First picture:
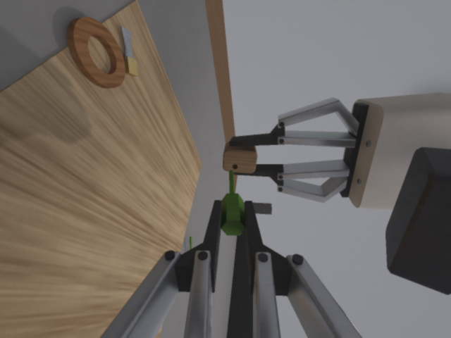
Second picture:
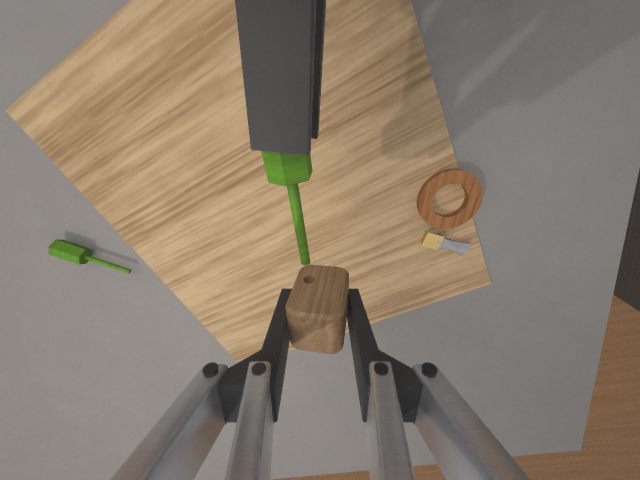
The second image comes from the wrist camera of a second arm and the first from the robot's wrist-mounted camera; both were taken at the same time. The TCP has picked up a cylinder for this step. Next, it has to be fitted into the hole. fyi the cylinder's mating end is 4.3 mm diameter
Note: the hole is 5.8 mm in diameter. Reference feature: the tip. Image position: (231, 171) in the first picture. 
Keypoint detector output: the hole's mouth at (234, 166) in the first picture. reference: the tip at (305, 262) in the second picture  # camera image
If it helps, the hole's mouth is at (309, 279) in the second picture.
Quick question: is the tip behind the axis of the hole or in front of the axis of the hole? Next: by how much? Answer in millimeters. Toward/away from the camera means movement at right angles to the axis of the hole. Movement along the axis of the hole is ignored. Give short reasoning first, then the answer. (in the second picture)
The second picture: tip at (305, 262), hole at (309, 279)
The first picture: tip at (231, 171), hole at (234, 166)
Let g be the gap along the axis, d the offset away from the second picture's camera, and s the offset to the right in the second picture
s ≈ -1.2 mm
In the second picture it looks 8.0 mm out along the axis: 0.76 g + 0.65 d = 8.0
In the first picture it looks -3.3 mm across the axis (right is positive): -0.97 d - 0.23 s = -3.3
Solving: g = 7.4 mm, d = 3.7 mm
Final answer: behind, 3.7 mm

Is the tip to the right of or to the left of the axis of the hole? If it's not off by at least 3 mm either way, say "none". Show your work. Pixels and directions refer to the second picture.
Tip at (305, 262), hole at (309, 279)
Gap along the axis ≈ 7.4 mm
Pushed straight in, it lands at (306, 274)
Its miss has a component of 2.6 px to the left
Scale that way ≈ 2.13 px/mm
Offset = 2.6 / 2.13 = 1.2 mm
Final answer: none

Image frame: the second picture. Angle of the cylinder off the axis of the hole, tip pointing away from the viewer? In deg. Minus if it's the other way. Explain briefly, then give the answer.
If it were straight, the cylinder would be seen about 54° from end-on
It's seen about 51° from end-on
Its rear end leans 54 - 51 = 3° toward the viewer, so its tip points away from the viewer
Final answer: +3

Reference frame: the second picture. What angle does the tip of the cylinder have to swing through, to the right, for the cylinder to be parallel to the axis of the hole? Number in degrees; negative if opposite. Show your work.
Tip at (305, 262)
30 mm back along its center line: (295, 203)
If it were straight, that would be at (301, 201)
The difference has a component of 5.7 px to the left
At about 2.53 px/mm, that's 5.7 / 2.53 = 2.3 mm
Its rear end leans asin(2.3 / 30) = 4° that way, so its tip points to the right
Final answer: -4
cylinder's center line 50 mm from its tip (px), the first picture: (232, 208)
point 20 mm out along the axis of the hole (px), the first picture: (234, 177)
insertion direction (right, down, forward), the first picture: [0.08, -0.48, 0.88]
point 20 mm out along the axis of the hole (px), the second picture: (307, 243)
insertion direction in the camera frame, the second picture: [0.03, 0.85, 0.52]
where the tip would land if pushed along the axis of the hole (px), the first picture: (231, 168)

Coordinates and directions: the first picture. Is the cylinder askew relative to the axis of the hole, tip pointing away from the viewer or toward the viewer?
toward
